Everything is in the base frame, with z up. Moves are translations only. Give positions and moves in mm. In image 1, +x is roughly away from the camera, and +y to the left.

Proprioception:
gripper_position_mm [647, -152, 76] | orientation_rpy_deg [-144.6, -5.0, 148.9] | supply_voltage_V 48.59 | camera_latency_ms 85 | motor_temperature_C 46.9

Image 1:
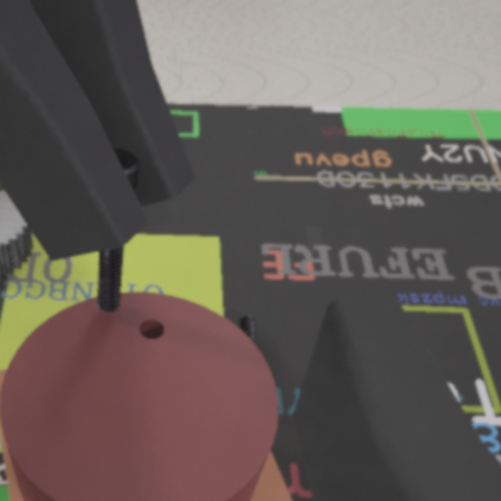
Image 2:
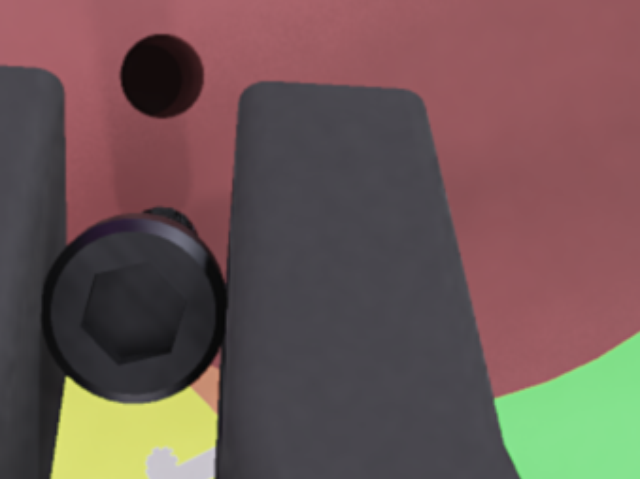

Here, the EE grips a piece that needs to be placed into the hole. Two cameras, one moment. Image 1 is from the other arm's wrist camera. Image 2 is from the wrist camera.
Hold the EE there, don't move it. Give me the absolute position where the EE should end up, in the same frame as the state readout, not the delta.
[647, -152, 76]
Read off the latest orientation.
[-144.6, -5.0, 148.9]
